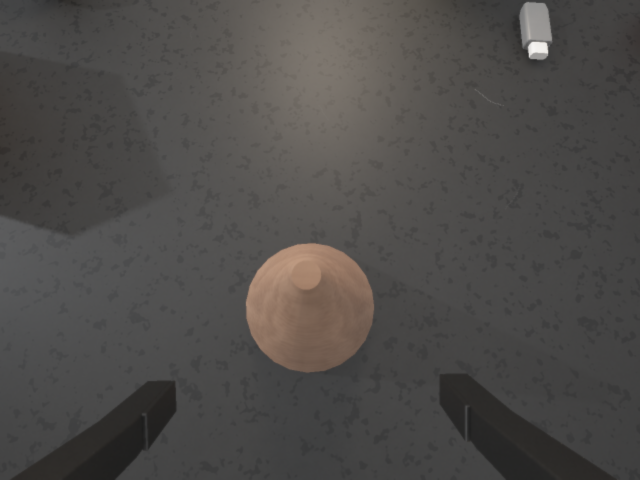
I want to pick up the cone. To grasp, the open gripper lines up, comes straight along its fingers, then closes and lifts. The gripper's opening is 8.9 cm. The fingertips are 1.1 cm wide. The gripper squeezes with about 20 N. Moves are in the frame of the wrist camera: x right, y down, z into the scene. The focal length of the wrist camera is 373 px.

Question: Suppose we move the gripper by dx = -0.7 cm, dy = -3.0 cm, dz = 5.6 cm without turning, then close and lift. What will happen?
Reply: It's held firmly, and lifts cleanly.
